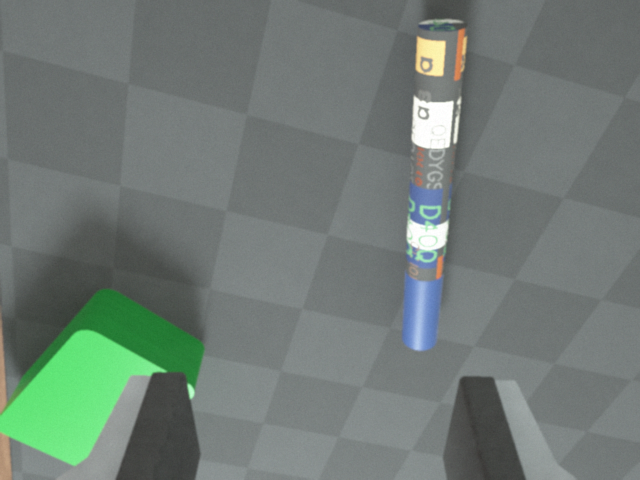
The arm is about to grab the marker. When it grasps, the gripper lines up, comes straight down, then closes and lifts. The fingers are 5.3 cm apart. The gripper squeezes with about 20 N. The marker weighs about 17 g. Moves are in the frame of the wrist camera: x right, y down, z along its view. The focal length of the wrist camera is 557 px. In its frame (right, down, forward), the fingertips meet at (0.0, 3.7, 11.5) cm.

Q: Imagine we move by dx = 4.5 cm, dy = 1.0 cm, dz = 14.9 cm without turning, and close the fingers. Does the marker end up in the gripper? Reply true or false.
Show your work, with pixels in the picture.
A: Open fingertips: (360, 338) and (472, 340)
Their height above the table: 0.5 cm
Way in: clear.
The fingers overlap it by 1.1 cm from their tips.
Width at the pads: 1.6 cm
Once gripped, the pads press on it head-on.
Weight: about 17 g
Center of mass: (428, 210), 6.7 cm horizontally from the middle of where it's gripped
The pads can hold that.
Answer: true
